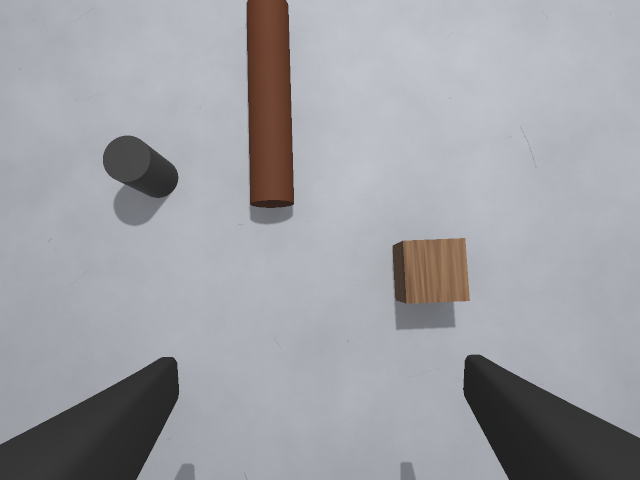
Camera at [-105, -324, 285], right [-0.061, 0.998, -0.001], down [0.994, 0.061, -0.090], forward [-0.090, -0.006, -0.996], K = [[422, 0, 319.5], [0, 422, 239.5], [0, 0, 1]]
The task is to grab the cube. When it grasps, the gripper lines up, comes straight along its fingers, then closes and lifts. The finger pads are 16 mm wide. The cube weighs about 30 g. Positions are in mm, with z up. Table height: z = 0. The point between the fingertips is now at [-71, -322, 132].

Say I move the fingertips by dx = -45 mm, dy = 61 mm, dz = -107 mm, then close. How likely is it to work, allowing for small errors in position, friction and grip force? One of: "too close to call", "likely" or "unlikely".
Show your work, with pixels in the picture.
Open fingertips: [342, 268] and [506, 267]
Their height above the table: 24 mm
Way in: clear.
The fingers overlap it by 15 mm from their tips.
Width at the pads: 36 mm
Once gripped, the pads press on it head-on.
Weight: about 30 g
Center of mass: [428, 271]
The pads can hold that.
Answer: likely

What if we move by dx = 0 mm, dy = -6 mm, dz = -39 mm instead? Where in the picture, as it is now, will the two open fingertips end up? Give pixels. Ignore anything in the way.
[194, 355] and [420, 354]

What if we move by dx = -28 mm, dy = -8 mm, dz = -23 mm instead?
[184, 294] and [428, 292]

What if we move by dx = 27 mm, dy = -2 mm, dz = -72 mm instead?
[216, 398] and [411, 397]

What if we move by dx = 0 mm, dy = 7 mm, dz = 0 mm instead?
[196, 379] and [482, 376]

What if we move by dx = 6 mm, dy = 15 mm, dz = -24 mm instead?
[234, 381] and [481, 379]

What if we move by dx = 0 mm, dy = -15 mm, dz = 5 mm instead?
[129, 376] and [425, 374]

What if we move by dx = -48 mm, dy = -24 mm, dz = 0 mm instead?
[125, 239] and [402, 237]
